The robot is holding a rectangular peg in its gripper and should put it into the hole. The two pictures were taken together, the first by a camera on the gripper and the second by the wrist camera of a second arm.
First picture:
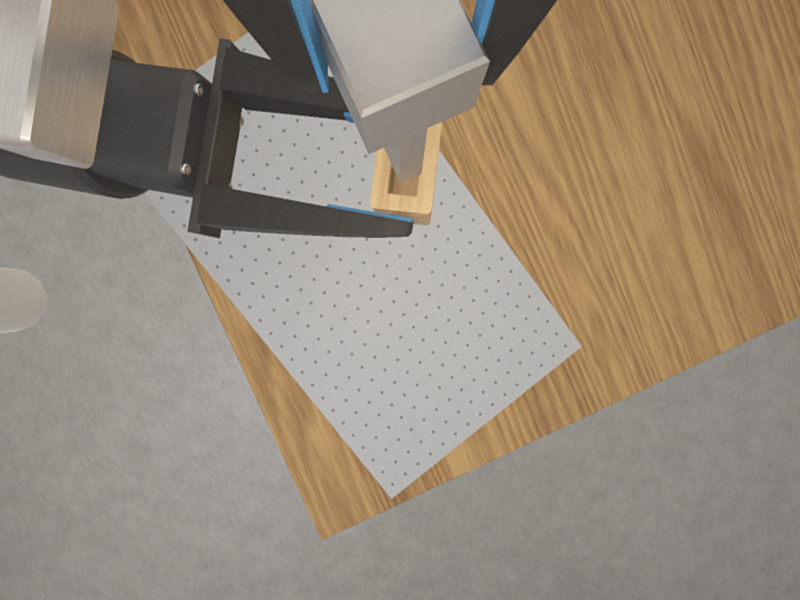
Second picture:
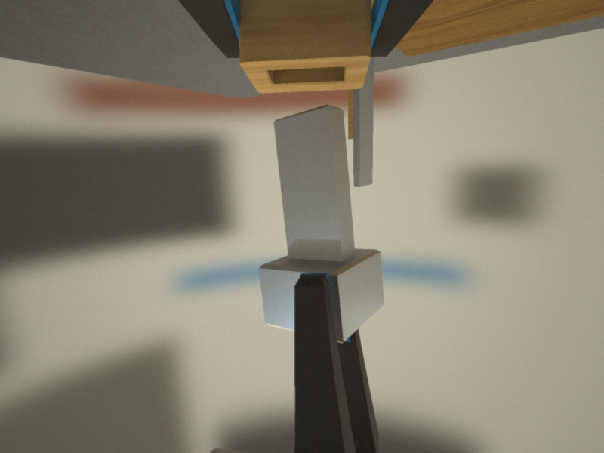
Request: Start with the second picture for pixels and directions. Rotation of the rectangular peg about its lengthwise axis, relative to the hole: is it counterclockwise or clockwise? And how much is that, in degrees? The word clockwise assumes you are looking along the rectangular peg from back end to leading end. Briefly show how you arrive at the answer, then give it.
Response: Across its leading end, its midline runs from (283, 120) to (333, 106)
Matched to the hole, that would run from (276, 117) to (338, 110)
So it's rolled about 31° counterclockwise
So: 31 degrees counterclockwise
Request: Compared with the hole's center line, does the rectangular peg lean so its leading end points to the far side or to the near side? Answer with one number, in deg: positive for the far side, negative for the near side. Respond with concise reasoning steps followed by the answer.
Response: If it were straight, the rectangular peg would be seen about 74° from end-on
It's seen about 77° from end-on
Its back end leans 77 - 74 = 3° to the far side, so its leading end points to the near side
So: -3
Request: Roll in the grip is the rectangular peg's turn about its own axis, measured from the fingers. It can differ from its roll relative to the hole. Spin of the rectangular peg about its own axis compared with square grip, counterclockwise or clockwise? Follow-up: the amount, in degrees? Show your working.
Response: Across its leading end, its midline runs from (283, 120) to (333, 106)
Square in the fingers, that would run from (277, 118) to (337, 108)
So it's rolled about 23° counterclockwise
So: 23 degrees counterclockwise
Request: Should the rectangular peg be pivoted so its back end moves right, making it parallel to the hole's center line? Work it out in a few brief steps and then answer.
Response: Leading end at (307, 114)
50 mm back along its center line: (321, 266)
If it were straight, that would be at (308, 268)
The difference has a component of 13.5 px right
At about 2.99 px/mm, that's 13.5 / 2.99 = 4.5 mm
Its back end leans asin(4.5 / 50) = 5° that way, so its leading end points left
So: no
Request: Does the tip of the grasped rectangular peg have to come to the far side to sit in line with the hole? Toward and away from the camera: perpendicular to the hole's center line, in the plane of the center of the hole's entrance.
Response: yes
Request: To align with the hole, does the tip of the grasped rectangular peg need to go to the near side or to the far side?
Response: far side
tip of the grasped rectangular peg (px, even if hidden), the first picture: (399, 154)
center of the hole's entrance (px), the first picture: (405, 164)
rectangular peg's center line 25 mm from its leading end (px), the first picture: (398, 121)
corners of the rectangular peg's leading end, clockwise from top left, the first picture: (379, 134), (397, 126), (418, 173), (401, 181)
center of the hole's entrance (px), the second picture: (306, 77)
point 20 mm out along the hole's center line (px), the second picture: (307, 140)
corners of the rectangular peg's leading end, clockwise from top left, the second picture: (276, 119), (327, 104), (339, 108), (290, 122)
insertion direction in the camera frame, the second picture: [-0.01, -1.00, -0.08]
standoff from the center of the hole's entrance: 12.1 mm
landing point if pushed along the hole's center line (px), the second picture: (306, 74)
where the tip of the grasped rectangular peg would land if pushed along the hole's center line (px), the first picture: (401, 163)
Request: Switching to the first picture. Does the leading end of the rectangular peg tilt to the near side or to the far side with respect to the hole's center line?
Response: near side
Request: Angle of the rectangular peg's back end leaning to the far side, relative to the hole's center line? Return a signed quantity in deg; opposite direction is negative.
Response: 4
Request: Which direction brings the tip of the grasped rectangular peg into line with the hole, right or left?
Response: right
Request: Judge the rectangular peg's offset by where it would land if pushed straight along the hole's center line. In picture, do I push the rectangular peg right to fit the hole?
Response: Yes
